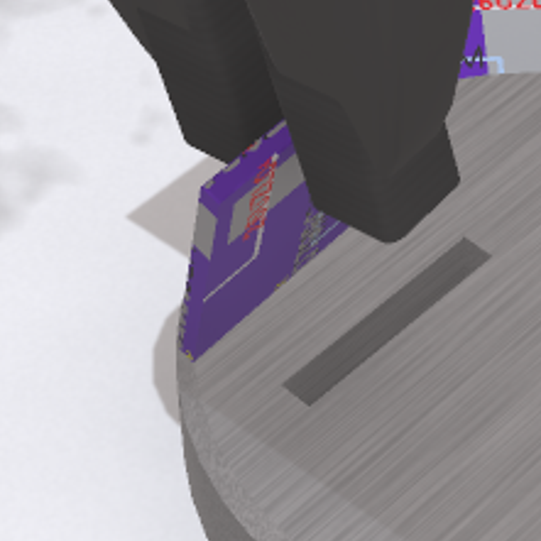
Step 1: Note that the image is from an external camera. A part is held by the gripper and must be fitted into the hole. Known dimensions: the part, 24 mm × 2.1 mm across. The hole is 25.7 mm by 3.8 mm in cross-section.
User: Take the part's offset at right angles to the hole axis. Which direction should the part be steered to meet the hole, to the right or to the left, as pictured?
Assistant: It should be steered to the right.
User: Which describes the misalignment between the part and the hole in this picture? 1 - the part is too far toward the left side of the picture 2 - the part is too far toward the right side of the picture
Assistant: 1
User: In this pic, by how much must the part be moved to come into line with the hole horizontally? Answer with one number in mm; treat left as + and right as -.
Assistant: -10.3 mm
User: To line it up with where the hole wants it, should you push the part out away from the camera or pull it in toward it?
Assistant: Push out
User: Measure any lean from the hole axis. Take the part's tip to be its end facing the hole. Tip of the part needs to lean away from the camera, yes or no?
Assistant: No
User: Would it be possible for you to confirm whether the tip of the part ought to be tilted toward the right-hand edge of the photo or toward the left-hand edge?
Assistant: It ought to be tilted toward the right-hand edge.
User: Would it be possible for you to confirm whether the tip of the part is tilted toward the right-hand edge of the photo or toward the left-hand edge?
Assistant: It is tilted toward the left-hand edge.
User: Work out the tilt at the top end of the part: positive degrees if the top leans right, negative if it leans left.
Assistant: +7.0°
